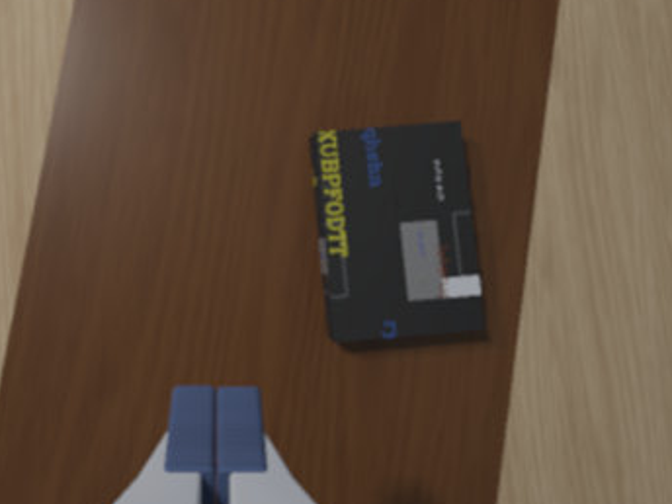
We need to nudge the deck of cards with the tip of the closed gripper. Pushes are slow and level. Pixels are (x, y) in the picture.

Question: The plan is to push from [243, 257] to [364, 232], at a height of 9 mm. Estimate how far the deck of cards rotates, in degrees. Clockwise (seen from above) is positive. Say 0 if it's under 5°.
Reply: 0

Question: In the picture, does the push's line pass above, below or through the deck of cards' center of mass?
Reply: Through it
